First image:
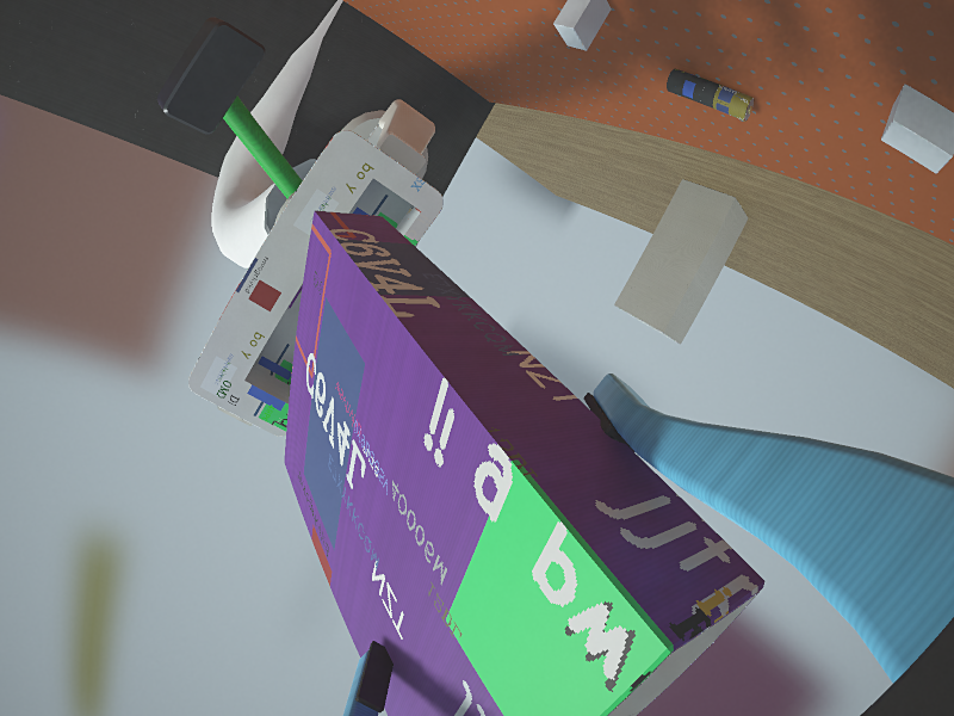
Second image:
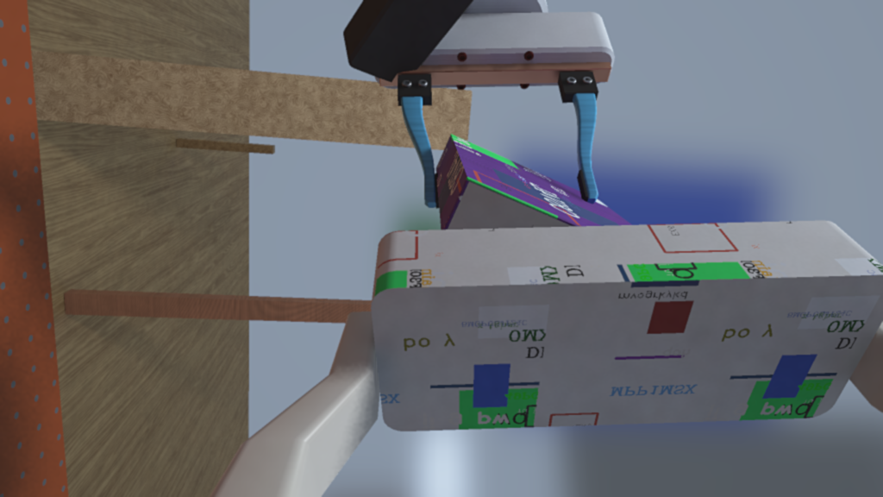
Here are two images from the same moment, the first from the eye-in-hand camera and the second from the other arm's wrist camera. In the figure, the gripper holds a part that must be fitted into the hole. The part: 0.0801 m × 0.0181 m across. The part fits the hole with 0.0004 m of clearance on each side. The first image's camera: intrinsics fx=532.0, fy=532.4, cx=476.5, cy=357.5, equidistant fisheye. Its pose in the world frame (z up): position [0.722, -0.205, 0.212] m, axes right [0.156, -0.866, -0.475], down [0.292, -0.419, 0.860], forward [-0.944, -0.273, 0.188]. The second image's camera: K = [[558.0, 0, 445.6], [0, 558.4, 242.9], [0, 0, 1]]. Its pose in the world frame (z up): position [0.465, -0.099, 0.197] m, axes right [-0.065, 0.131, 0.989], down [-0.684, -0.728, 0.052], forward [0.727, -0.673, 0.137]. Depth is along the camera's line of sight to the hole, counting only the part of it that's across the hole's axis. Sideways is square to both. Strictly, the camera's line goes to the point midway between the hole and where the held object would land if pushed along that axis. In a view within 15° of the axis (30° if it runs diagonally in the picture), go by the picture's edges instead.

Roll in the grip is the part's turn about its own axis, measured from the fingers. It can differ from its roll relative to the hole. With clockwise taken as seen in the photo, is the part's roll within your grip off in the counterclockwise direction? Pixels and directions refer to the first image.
Yes

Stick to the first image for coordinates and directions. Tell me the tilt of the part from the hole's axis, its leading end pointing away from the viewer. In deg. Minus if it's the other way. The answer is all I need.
-9

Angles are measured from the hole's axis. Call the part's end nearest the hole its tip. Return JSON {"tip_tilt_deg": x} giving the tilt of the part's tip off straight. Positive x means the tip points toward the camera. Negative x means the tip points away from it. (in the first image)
{"tip_tilt_deg": 9}

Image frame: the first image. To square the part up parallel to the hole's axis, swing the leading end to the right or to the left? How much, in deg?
15 deg right

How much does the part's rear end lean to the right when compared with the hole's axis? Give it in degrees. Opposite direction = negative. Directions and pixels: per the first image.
15

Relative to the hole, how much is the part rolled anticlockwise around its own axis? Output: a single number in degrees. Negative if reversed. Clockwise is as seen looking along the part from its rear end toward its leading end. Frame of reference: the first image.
25

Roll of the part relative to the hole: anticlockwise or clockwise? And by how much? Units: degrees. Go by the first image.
25 deg anticlockwise

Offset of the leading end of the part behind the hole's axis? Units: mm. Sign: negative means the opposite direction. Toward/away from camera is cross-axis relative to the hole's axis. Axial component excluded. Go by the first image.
6.5

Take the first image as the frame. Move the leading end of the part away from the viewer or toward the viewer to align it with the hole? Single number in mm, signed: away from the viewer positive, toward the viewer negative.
-6.5
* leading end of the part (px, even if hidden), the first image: (324, 350)
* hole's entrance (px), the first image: (327, 298)
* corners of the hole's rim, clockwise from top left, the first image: (373, 178), (421, 211), (291, 405), (244, 380)
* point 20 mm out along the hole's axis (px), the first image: (327, 318)
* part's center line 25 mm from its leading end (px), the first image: (351, 402)
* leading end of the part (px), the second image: (578, 259)
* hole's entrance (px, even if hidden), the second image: (583, 319)
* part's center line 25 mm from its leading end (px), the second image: (559, 235)
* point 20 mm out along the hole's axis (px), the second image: (566, 270)
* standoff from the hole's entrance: 29.2 mm
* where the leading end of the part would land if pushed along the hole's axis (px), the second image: (605, 327)
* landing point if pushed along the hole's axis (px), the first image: (324, 316)
